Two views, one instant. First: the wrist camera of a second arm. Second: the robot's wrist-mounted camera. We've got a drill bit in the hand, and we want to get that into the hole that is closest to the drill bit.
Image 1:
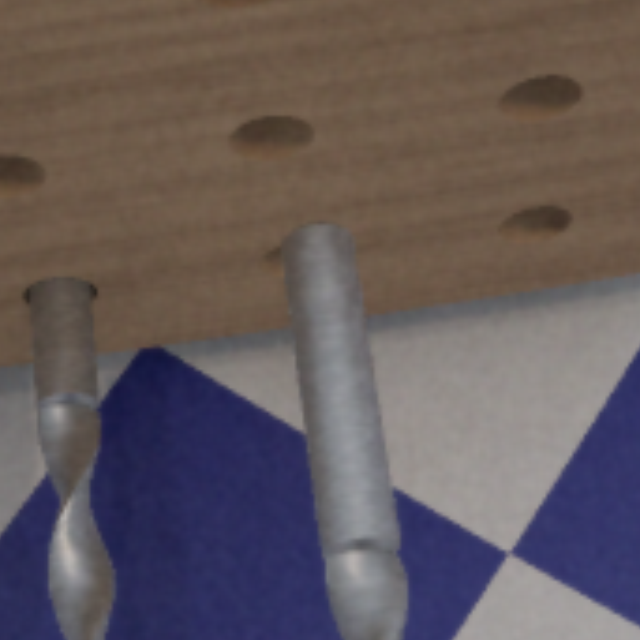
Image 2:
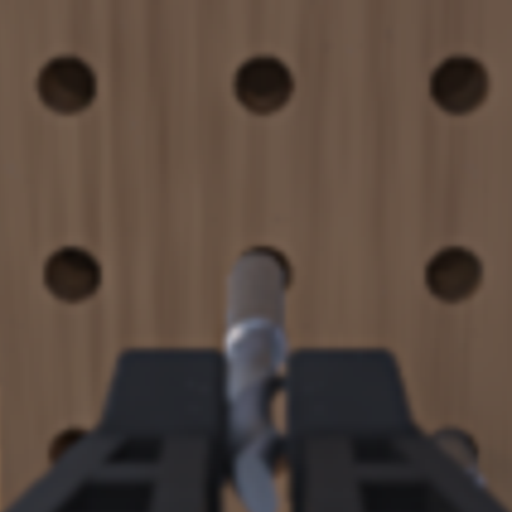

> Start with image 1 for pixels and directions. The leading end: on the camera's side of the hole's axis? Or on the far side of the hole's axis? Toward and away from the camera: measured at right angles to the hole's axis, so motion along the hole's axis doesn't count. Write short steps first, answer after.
Image 1: leading end at [316, 235], hole at [271, 138]
Image 2: leading end at [256, 276], hole at [263, 275]
Let g be the gap along the axis, d the offset away from image 1's camera, and s the offset to the right in image 1
s ≈ 2.6 mm
In image 1 it looks 8.3 mm out along the axis: 0.86 g + 0.51 d - 0.01 s = 8.3
In image 2 it looks -0.8 mm across the axis (right is positive): 1.0 d + 0.05 s = -0.8
Solving: g = 10.2 mm, d = -0.9 mm
Final answer: camera's side
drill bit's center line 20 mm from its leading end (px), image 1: [348, 464]
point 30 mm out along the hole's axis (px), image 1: [315, 469]
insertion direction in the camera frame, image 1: [-0.16, -0.83, 0.53]
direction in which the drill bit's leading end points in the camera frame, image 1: [-0.16, -0.83, 0.53]
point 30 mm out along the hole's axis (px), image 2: [264, 351]
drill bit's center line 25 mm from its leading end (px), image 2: [256, 342]
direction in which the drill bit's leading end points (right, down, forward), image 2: [0.00, -0.23, 0.97]
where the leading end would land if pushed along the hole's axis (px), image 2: [256, 254]
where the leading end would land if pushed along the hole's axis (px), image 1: [301, 129]
